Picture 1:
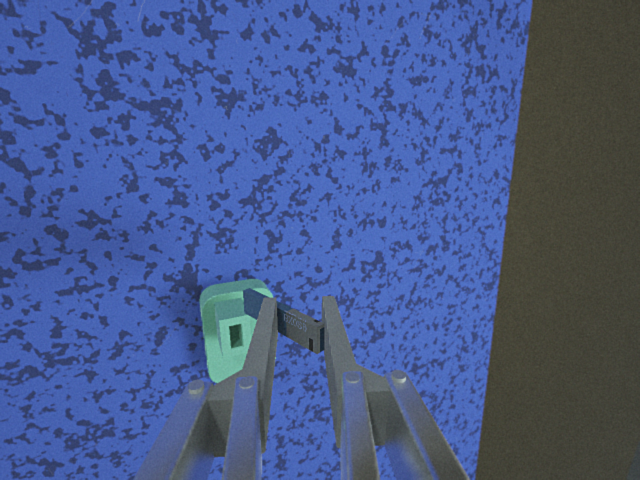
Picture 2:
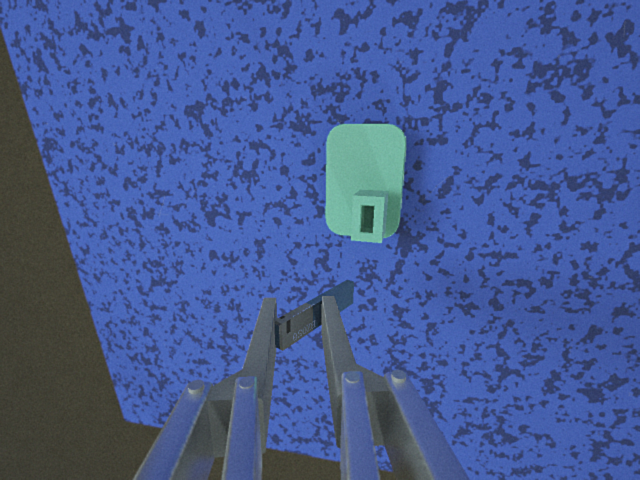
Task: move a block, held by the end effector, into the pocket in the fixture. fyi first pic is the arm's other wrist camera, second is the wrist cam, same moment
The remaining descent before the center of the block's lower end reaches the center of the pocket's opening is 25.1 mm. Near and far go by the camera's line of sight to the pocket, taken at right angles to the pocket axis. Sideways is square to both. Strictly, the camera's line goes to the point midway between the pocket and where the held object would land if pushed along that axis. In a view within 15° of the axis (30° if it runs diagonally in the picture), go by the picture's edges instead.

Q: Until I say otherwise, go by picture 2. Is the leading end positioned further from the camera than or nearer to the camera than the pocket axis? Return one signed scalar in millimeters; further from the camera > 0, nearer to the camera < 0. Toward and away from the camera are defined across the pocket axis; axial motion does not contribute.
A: +36.4
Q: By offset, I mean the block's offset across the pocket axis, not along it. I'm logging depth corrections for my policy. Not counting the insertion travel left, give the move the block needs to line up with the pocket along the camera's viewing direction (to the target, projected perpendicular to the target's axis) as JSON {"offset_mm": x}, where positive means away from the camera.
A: {"offset_mm": -36.4}
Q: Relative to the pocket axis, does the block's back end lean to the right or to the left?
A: Left
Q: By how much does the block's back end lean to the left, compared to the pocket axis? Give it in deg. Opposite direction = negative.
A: +20.6
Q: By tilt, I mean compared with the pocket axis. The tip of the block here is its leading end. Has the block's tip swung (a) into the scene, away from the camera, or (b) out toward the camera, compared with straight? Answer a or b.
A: b
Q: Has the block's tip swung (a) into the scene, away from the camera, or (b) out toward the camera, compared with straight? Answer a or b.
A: b
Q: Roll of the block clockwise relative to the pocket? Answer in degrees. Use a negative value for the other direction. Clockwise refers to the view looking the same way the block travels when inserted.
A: 0.0
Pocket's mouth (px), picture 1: (236, 336)
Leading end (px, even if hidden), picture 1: (246, 300)
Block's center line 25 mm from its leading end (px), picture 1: (273, 314)
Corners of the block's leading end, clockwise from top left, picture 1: (243, 291), (247, 289), (249, 308), (244, 310)
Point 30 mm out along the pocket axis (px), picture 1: (245, 362)
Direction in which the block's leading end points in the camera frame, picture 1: [-0.75, -0.20, 0.64]
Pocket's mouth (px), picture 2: (367, 219)
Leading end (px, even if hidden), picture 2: (351, 290)
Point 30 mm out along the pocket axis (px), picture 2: (359, 231)
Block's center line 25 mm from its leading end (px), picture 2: (325, 307)
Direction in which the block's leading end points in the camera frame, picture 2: [0.61, -0.24, 0.75]
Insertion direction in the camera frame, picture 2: [0.26, -0.29, 0.92]
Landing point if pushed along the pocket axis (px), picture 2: (358, 275)
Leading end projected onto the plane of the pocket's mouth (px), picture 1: (238, 283)
